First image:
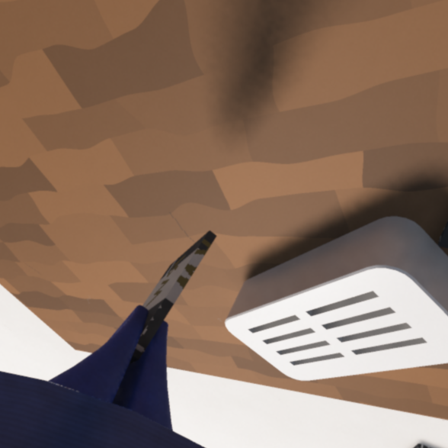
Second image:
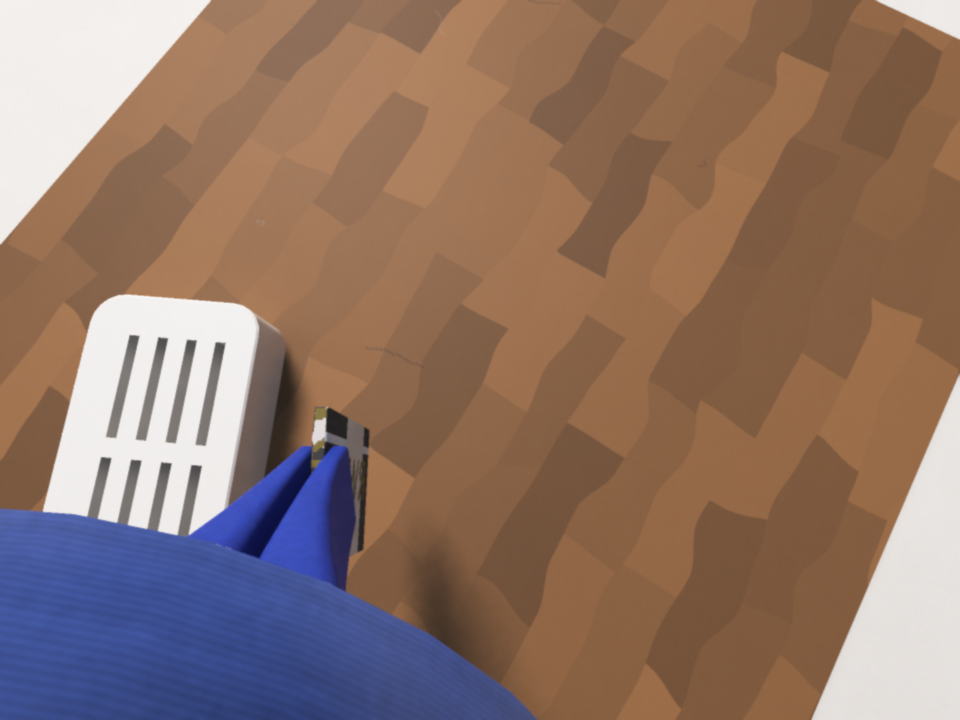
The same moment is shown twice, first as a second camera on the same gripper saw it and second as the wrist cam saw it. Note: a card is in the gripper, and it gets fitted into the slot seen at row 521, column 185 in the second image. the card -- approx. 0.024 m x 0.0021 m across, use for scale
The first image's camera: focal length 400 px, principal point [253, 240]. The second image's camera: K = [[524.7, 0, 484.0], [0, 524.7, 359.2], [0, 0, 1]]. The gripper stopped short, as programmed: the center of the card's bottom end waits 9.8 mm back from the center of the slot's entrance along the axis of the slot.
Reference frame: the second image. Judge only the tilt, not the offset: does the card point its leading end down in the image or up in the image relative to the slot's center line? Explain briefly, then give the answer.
Leading end at [361, 488]
10 mm back along its center line: [350, 488]
If it were straight, that would be at [349, 489]
The difference has a component of 1.6 px up in the image
At about 5.43 px/mm, that's 1.6 / 5.43 = 0.3 mm
Its rear end leans asin(0.3 / 10) = 2° that way, so its leading end points down in the image
Answer: Down

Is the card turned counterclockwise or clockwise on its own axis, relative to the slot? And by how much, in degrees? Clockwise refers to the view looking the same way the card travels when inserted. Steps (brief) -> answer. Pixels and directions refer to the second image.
Across its leading end, its midline runs from [358, 549] to [364, 429]
Matched to the slot, that would run from [353, 549] to [369, 430]
So it's rolled about 5° counterclockwise
Answer: 5 degrees counterclockwise

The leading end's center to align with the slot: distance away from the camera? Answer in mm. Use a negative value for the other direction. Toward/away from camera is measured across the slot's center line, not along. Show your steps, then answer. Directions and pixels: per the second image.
The second image: leading end at [361, 488], slot at [185, 521]
The first image: leading end at [191, 251], slot at [339, 304]
Let g be the gap along the axis, d the offset away from the second image's camera, and s the offset downward in the second image
s ≈ -1.2 mm
In the second image it looks -31.7 mm out along the axis: 0.48 g + 0.87 d + 0.01 s = -31.7
In the first image it looks -2.1 mm out along the axis: 0.82 g + 0.26 d - 0.51 s = -2.1
Solving: g = 10.0 mm, d = -41.9 mm
Answer: 41.9
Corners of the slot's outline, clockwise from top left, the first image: [305, 311], [372, 290], [379, 296], [311, 316]
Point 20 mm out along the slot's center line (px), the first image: [321, 370]
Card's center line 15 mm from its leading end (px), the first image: [160, 299]
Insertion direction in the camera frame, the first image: [0.36, -0.70, 0.62]
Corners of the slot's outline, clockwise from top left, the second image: [191, 464], [202, 465], [180, 580], [168, 579]
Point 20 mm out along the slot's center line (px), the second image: [125, 531]
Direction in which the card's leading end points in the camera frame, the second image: [-0.01, 0.24, 0.97]
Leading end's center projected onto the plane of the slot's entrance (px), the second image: [371, 486]
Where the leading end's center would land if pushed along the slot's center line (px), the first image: [208, 224]
